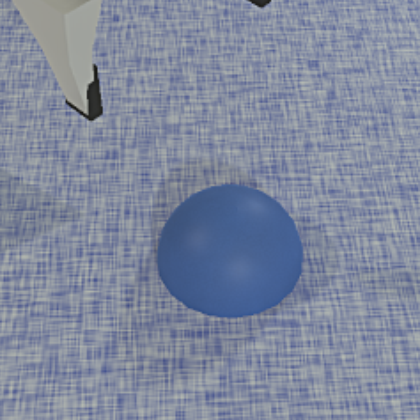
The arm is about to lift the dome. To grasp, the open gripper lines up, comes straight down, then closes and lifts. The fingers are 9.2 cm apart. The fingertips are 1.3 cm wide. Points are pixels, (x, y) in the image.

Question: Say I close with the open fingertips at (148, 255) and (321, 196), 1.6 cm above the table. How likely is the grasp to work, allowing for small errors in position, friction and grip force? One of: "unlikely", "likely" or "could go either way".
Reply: could go either way
